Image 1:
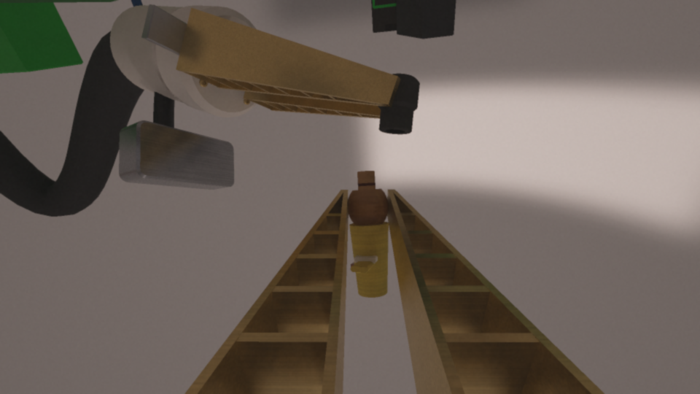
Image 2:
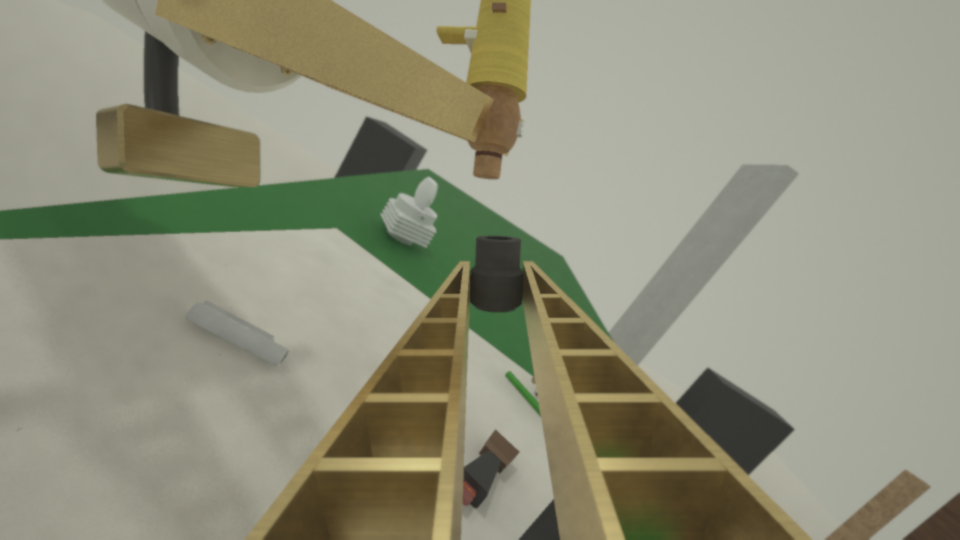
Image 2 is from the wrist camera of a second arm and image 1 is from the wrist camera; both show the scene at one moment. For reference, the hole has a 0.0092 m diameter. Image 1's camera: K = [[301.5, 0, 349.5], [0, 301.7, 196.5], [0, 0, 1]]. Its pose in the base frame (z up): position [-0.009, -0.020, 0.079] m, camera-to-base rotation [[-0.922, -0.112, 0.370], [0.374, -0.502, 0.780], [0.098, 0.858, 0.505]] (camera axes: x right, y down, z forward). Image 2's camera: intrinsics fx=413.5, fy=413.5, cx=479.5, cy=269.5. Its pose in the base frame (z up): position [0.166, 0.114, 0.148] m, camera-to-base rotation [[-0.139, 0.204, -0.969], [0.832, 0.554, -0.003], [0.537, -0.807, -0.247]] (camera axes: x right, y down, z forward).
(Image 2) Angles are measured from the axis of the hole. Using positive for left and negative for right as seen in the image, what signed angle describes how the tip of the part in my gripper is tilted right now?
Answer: 4.0°
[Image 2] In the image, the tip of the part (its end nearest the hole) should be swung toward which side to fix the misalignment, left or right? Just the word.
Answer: right
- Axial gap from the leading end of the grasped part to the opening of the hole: 20 mm
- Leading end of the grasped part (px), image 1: (365, 171)
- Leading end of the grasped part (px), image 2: (486, 177)
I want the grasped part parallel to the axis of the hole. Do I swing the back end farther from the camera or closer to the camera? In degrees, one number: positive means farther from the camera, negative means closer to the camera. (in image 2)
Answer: -7.7
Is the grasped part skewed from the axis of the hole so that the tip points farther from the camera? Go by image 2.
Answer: No
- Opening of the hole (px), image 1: (395, 131)
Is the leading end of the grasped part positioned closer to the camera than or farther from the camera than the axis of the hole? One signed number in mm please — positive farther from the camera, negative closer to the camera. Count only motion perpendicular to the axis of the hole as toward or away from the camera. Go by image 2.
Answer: -11
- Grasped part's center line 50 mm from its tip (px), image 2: (505, 7)
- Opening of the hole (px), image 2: (498, 238)
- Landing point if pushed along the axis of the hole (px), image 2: (483, 241)
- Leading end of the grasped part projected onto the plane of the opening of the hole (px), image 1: (369, 129)
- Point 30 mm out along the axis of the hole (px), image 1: (389, 195)
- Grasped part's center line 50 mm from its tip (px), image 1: (371, 276)
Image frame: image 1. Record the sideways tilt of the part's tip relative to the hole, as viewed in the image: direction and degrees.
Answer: Left, 8.6°
